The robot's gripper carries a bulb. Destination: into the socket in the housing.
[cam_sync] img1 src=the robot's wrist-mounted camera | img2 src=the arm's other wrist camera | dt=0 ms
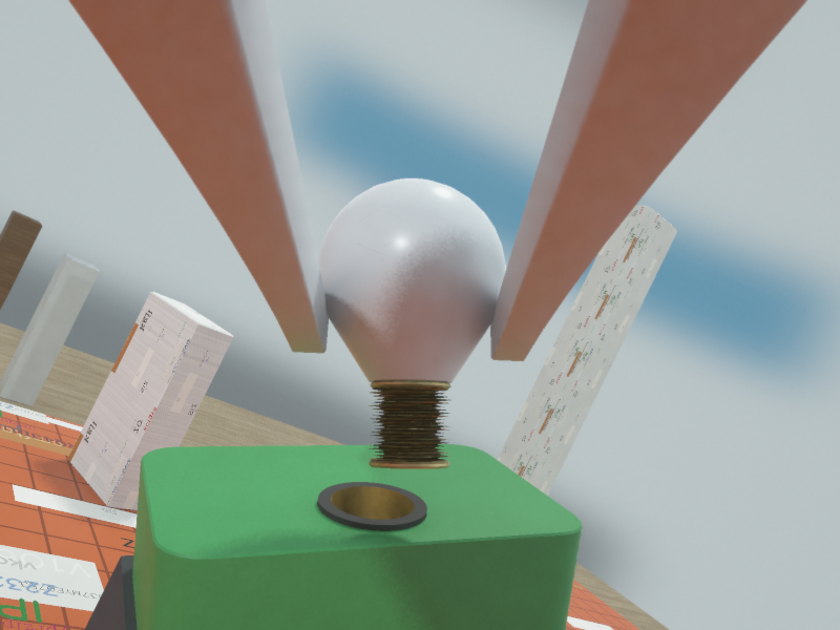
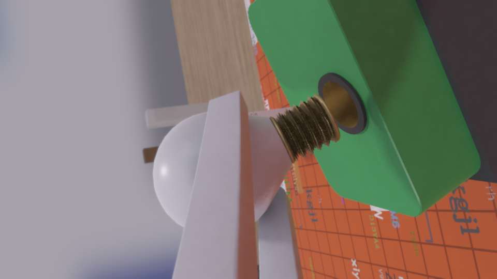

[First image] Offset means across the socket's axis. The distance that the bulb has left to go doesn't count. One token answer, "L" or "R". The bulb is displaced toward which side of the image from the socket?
R
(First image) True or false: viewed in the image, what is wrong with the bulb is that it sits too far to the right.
True
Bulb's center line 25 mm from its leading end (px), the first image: (410, 343)
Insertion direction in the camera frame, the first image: [-0.12, 0.98, 0.14]
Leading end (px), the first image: (409, 467)
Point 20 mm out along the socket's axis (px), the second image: (294, 132)
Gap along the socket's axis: 12.6 mm
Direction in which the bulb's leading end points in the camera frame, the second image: [0.89, -0.45, -0.01]
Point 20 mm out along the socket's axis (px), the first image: (383, 413)
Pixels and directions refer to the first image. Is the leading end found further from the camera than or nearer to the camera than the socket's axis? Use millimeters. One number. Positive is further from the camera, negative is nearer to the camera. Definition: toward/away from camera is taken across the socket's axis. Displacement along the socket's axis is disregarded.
-11.0
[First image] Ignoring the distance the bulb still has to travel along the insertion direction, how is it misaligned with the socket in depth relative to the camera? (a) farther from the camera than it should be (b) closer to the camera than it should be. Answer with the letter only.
b
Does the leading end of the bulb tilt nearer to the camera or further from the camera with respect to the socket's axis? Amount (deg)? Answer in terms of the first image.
Nearer, 16°
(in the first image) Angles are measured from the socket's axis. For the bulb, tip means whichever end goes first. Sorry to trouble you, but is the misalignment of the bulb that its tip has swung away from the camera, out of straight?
No
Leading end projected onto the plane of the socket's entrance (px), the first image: (401, 526)
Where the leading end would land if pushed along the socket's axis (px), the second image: (358, 98)
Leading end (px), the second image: (328, 116)
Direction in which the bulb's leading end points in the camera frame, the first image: [-0.01, 0.99, -0.14]
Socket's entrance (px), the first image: (372, 502)
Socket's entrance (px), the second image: (339, 104)
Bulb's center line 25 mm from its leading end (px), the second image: (257, 152)
